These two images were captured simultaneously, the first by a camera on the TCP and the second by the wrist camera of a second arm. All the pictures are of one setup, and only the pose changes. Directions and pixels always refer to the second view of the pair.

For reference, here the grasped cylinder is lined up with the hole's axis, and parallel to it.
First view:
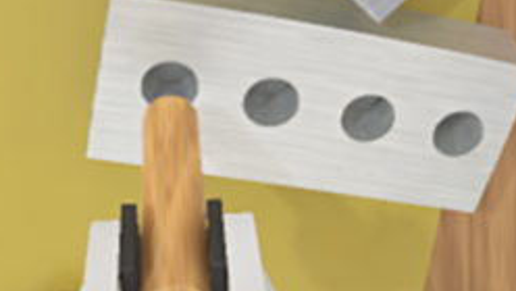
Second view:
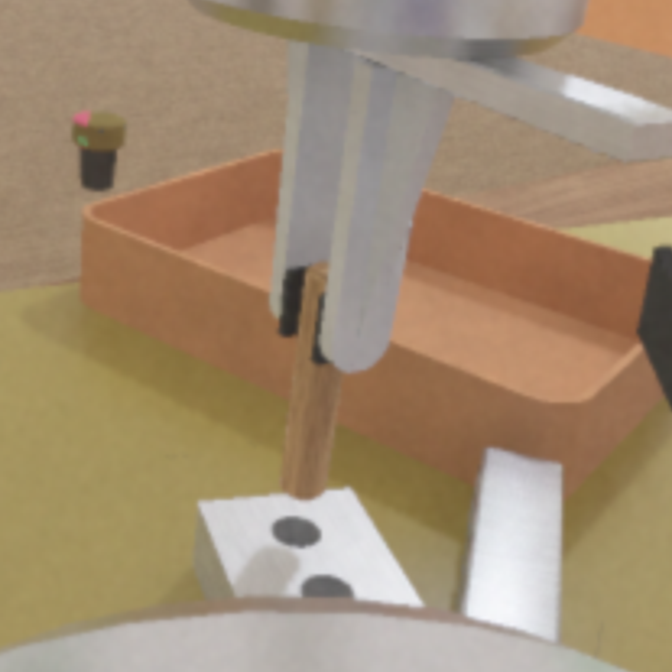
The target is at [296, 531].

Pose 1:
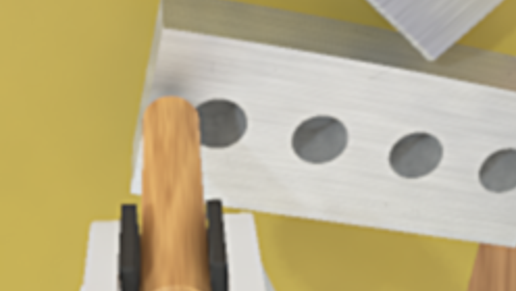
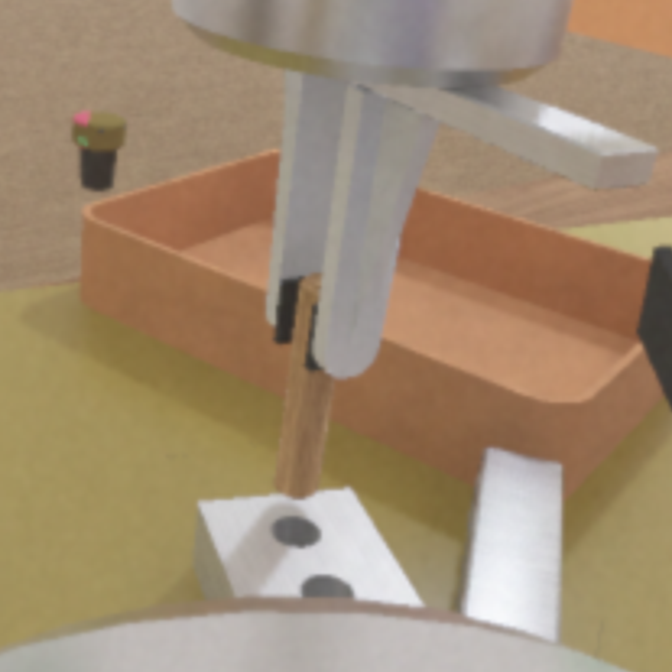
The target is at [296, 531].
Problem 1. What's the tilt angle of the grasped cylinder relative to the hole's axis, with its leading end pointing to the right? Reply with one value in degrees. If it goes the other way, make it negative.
-0.3
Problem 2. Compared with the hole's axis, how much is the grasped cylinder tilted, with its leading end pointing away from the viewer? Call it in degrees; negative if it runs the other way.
+0.2
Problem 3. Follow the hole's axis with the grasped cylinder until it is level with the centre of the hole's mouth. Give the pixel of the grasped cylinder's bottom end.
[293, 504]
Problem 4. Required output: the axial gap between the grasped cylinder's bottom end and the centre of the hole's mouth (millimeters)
4 mm

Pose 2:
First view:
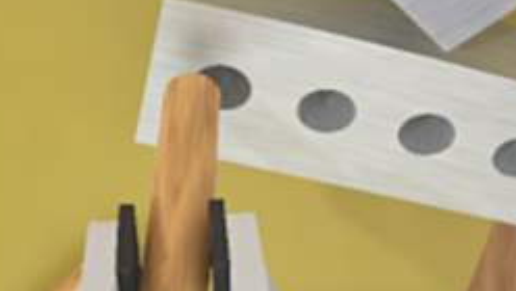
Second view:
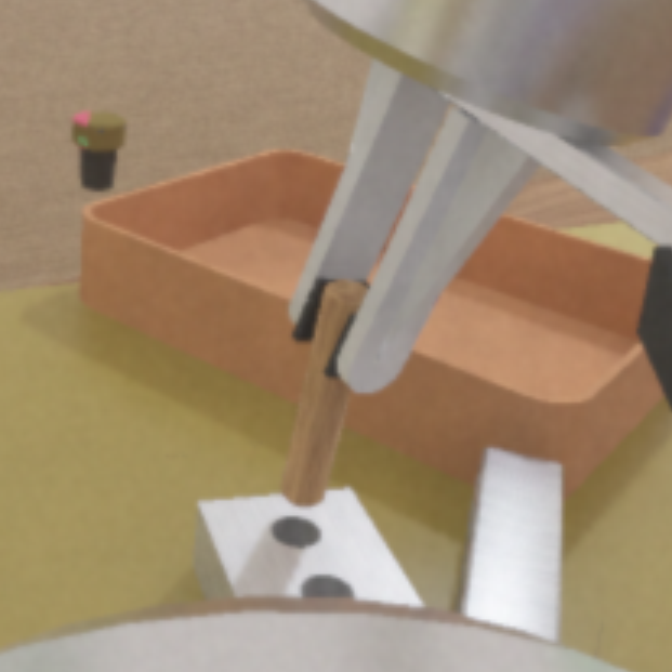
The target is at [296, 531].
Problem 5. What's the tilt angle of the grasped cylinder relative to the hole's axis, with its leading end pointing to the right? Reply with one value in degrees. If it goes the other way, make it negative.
-4.4
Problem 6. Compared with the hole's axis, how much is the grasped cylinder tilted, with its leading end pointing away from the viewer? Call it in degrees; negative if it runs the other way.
+0.9
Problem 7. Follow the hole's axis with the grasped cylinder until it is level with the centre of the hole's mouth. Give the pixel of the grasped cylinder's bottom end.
[298, 515]
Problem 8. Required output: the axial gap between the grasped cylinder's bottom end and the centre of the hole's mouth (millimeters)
5 mm

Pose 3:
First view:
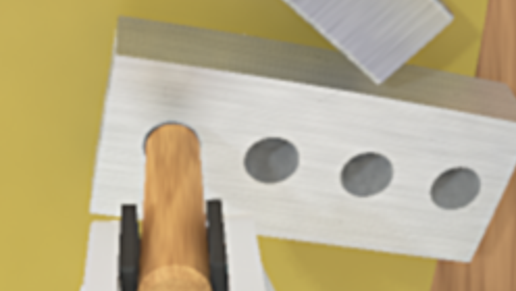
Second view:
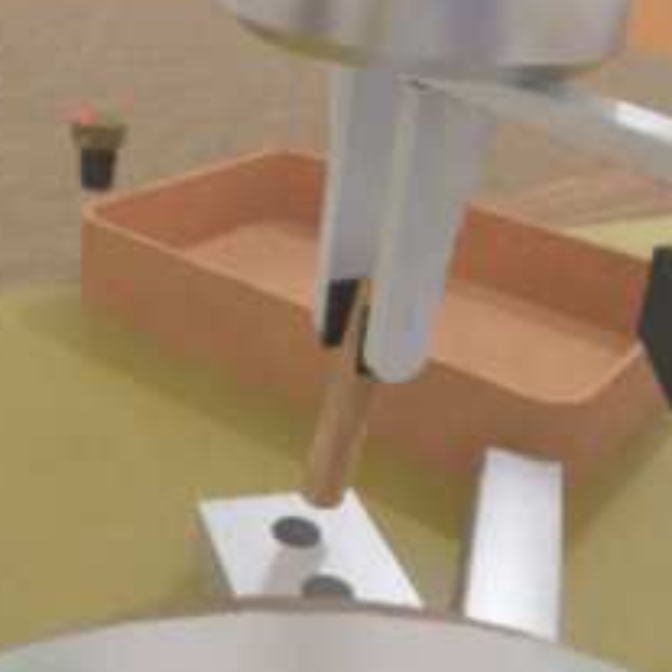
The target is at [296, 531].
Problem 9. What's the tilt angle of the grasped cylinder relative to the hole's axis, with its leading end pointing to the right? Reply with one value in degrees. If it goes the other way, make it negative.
-8.0
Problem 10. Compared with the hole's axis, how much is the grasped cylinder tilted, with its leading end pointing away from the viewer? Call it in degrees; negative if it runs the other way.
-6.3
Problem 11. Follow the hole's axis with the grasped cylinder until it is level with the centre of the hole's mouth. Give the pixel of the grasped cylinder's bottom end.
[315, 527]
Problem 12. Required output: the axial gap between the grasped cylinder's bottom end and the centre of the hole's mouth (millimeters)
7 mm
